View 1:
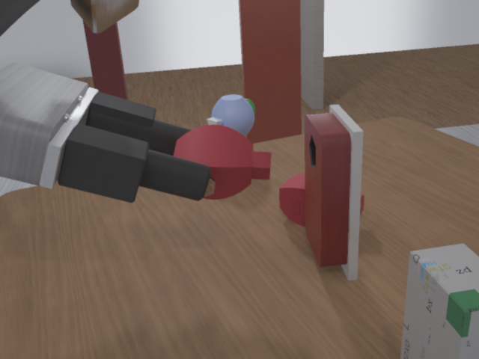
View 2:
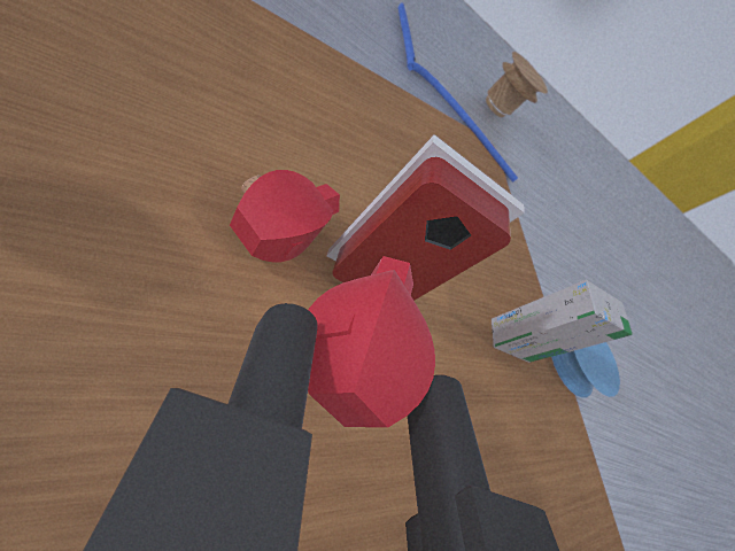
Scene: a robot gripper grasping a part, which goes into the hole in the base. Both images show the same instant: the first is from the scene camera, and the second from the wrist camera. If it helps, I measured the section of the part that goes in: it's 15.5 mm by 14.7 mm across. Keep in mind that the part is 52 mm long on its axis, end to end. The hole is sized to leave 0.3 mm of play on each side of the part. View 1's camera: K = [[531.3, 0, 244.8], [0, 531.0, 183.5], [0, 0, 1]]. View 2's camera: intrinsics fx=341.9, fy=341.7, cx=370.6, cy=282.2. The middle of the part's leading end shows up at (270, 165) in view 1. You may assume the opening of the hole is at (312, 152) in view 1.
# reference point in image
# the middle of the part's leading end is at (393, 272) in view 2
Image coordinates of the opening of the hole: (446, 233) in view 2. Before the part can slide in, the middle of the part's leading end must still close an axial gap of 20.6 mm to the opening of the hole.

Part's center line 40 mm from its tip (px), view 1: (197, 161)
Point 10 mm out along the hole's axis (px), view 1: (293, 153)
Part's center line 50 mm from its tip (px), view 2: (351, 402)
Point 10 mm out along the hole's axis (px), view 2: (444, 252)
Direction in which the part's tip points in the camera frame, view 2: [0.26, -0.68, 0.68]
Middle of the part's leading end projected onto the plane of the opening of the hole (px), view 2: (401, 231)
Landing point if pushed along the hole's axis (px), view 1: (307, 162)
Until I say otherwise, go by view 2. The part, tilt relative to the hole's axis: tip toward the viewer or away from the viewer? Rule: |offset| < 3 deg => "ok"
Away
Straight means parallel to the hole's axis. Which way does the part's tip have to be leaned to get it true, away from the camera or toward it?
Toward
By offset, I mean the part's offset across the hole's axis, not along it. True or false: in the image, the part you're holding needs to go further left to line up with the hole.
False
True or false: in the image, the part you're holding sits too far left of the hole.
True
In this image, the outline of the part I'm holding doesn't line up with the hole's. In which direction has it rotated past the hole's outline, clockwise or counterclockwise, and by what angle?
Clockwise, 25°.
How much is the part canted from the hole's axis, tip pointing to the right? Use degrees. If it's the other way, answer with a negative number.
4
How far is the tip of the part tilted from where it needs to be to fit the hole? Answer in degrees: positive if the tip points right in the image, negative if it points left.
+4°
